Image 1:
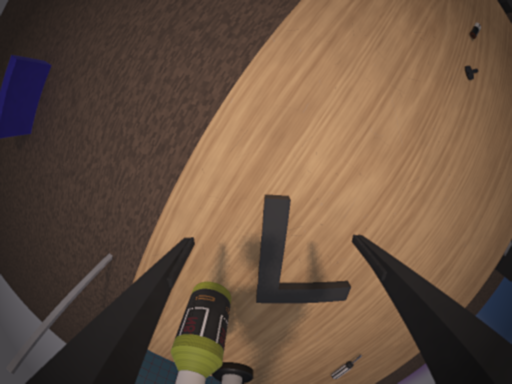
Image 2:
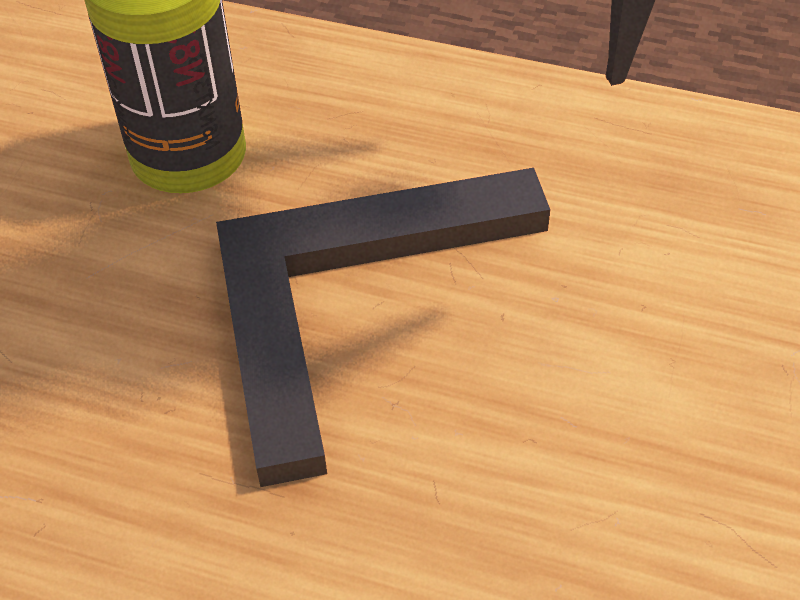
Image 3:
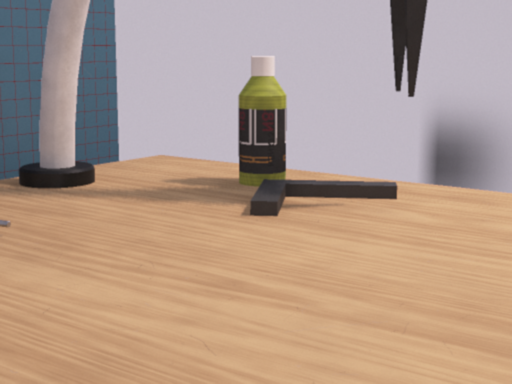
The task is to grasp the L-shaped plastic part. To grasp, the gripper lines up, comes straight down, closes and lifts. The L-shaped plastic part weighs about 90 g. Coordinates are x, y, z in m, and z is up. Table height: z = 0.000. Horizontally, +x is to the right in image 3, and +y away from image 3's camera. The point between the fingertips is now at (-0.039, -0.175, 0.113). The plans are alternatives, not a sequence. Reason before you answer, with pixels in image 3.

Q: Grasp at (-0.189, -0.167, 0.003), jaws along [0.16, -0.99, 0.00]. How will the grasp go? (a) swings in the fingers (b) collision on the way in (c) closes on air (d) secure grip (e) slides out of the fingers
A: Open fingertips: (259, 184) and (274, 199)
Their height above the table: 0.003 m
Way in: a finger hits the bottle at (260, 90).
Answer: b

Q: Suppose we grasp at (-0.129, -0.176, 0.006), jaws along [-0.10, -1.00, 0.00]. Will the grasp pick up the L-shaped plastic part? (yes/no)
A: Open fingertips: (319, 197) and (321, 182)
Their height above the table: 0.006 m
Way in: clear.
The fingers overlap it by 0.009 m from their tips.
Width at the pads: 0.026 m
Once gripped, the pads press on it head-on.
Weight: about 90 g
Center of mass: (305, 192), 0.032 m horizontally from the middle of where it's gripped
The pads can hold that.
Answer: yes

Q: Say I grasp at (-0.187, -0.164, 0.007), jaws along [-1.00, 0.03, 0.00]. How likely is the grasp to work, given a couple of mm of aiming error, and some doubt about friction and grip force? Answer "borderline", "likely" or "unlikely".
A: Open fingertips: (226, 186) and (310, 187)
Their height above the table: 0.007 m
Way in: a finger hits the L-shaped plastic part at (312, 180).
Answer: unlikely
